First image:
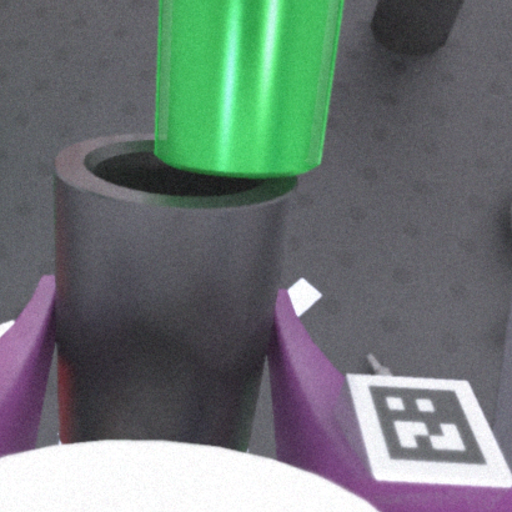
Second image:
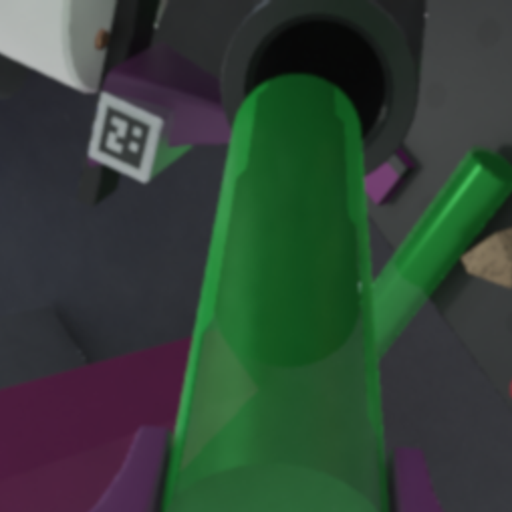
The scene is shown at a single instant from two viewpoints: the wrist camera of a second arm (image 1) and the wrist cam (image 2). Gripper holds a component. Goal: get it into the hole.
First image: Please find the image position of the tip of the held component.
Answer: (235, 161)
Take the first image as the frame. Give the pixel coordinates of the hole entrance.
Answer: (175, 164)
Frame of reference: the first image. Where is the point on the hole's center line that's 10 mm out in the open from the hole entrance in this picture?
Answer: (180, 105)
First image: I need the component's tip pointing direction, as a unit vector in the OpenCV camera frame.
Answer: [-0.03, 0.91, 0.41]
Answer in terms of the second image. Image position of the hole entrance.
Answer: (318, 93)
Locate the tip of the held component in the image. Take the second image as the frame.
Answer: (296, 138)
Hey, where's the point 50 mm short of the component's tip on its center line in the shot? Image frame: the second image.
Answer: (290, 245)
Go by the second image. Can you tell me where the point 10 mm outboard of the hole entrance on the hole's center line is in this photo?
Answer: (312, 110)
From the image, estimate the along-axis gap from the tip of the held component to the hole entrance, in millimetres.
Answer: 1.7 mm
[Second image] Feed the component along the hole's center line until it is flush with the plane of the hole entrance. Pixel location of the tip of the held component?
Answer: (297, 135)
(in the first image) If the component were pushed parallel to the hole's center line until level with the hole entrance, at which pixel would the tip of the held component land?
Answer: (234, 170)
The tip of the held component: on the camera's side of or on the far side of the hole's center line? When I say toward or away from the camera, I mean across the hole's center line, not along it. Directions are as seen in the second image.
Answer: far side
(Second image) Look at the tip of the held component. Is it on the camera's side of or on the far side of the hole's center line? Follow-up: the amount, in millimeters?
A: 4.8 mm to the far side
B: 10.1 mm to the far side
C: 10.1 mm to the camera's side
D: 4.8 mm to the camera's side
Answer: B
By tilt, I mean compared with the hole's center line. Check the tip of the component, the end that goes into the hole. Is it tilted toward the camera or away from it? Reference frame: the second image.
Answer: Away from it
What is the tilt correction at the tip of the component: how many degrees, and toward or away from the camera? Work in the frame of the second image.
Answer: 2° toward the camera
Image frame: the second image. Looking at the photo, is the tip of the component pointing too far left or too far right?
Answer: It's pointing too far left.
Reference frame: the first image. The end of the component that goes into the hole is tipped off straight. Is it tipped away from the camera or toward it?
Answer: toward
